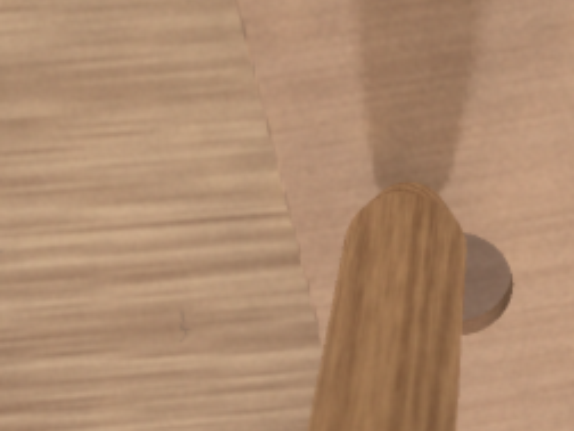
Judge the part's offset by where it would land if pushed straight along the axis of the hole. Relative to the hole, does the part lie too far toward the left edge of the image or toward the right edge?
It lies too far toward the left edge.
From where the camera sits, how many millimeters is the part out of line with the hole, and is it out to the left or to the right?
5 mm, to the left
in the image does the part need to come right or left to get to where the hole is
right
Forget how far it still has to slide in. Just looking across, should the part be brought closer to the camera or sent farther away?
farther away
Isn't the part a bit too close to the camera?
Yes
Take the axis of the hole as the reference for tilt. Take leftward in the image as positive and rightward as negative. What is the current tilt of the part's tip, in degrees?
-2°
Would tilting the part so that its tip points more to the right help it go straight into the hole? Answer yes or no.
no
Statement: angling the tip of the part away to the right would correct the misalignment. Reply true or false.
false
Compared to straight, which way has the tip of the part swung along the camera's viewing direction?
Toward the camera
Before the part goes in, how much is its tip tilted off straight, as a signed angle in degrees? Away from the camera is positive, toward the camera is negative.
-2°
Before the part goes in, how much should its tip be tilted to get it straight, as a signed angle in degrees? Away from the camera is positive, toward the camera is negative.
+2°
